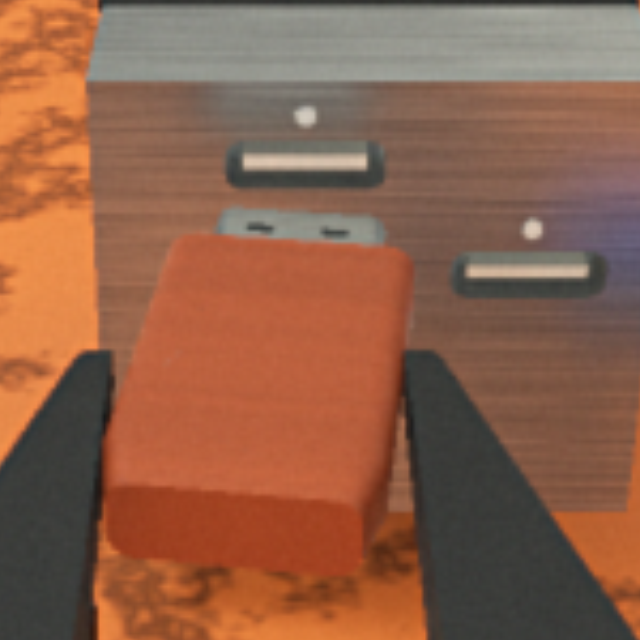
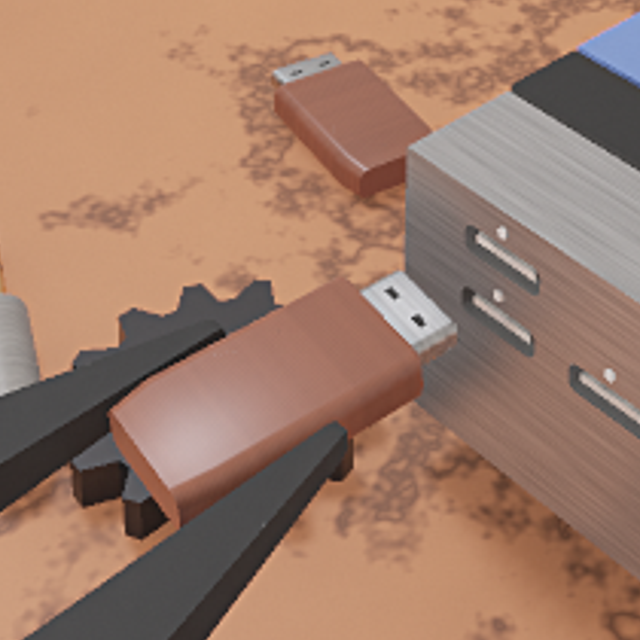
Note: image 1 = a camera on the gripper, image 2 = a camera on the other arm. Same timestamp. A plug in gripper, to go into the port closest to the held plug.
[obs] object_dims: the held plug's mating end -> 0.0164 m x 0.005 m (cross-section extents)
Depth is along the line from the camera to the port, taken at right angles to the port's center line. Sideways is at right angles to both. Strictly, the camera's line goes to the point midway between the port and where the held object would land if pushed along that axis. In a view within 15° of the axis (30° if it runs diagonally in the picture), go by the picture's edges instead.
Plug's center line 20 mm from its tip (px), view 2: (311,373)
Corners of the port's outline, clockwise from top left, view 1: (224,141), (387,141), (385,190), (225,190)
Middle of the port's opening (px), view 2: (501,259)
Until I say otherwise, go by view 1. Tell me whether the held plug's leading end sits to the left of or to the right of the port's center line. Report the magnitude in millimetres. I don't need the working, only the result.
1 mm left
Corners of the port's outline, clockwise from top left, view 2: (465,220), (541,272), (538,300), (464,247)
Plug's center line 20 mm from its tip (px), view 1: (275,346)
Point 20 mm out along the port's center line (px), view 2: (405,323)
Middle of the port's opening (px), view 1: (305,165)
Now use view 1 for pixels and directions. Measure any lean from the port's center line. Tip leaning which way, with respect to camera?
Toward the camera.
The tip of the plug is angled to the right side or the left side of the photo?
It is angled to the right side.
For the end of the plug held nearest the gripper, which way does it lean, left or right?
left
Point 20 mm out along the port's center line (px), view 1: (310,252)
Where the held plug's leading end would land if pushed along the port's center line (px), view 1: (298,169)
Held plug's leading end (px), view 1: (301,232)
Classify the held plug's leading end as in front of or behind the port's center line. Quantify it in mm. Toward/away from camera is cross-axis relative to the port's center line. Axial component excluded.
0 mm
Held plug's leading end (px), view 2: (427,306)
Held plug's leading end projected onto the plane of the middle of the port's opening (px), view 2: (498,259)
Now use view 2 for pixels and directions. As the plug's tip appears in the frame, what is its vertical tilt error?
Tip tilted down
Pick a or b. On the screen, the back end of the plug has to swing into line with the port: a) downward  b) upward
a
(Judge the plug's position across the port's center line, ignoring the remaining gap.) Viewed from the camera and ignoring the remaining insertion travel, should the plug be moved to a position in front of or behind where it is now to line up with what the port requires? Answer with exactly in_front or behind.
in_front
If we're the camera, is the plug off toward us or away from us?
away from us
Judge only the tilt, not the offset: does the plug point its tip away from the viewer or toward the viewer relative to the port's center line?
Toward
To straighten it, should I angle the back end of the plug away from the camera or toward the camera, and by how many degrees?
Toward the camera, 8 degrees
